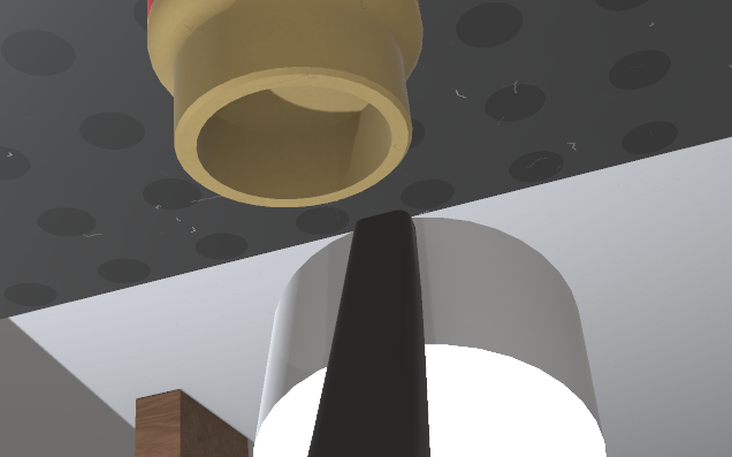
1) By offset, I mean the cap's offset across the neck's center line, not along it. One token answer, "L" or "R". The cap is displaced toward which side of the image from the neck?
R
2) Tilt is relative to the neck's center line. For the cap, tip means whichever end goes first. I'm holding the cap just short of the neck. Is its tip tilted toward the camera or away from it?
Away from the camera.
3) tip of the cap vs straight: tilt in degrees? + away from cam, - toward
+23°
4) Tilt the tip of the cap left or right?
Left
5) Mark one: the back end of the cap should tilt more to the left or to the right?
right
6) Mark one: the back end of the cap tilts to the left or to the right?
left
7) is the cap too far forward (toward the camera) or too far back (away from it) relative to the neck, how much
too far forward, 2.6 mm
